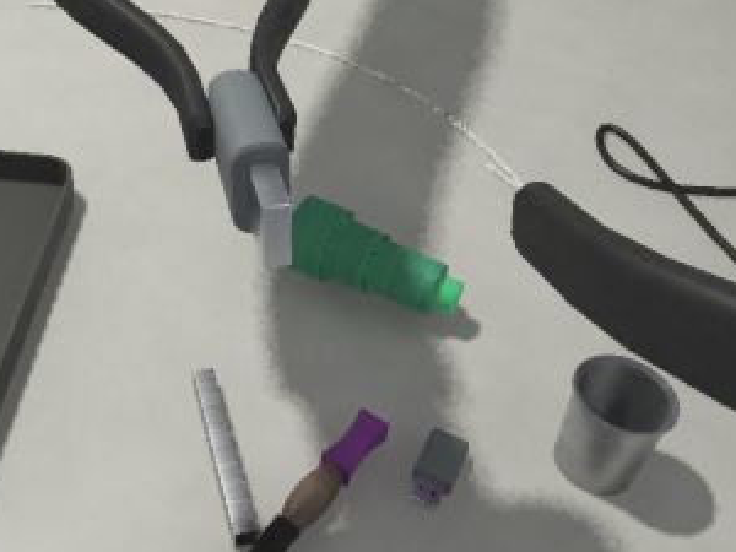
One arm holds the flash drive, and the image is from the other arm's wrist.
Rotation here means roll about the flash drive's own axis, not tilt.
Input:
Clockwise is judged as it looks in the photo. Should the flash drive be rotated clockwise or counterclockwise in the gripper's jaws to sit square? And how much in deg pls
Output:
4° clockwise
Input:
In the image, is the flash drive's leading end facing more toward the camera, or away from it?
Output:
toward
